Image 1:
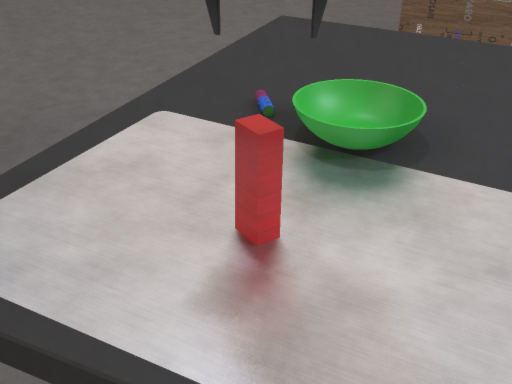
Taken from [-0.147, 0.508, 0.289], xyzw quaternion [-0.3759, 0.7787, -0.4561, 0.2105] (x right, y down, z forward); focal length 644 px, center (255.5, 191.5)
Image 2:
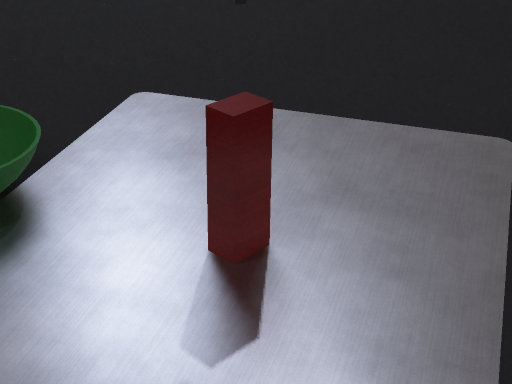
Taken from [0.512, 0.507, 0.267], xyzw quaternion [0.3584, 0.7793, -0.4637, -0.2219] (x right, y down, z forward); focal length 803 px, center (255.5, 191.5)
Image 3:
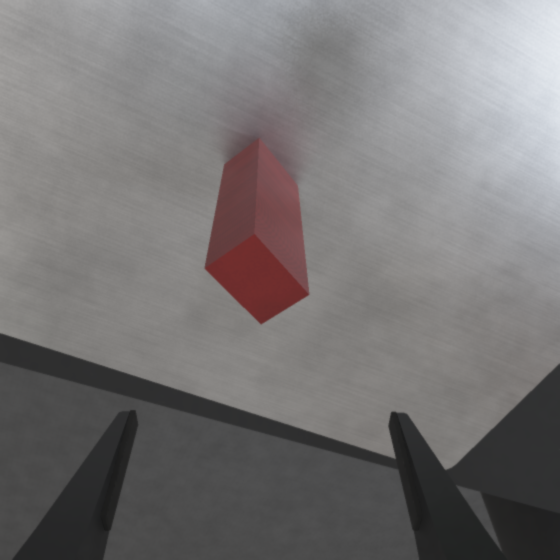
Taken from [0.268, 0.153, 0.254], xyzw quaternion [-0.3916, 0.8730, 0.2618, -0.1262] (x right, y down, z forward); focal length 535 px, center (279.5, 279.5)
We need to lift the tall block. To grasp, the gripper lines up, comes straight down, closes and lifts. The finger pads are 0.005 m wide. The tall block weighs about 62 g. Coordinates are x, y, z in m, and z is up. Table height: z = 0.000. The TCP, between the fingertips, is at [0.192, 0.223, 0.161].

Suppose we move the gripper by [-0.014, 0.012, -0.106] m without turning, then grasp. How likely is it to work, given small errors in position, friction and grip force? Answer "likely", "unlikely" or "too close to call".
too close to call
